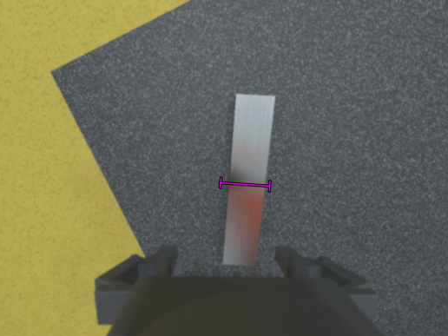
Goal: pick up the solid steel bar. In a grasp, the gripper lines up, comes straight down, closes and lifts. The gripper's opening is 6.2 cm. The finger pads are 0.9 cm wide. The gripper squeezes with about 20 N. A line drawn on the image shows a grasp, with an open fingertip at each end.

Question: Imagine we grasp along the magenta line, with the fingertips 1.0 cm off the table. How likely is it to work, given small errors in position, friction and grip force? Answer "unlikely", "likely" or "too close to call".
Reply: likely
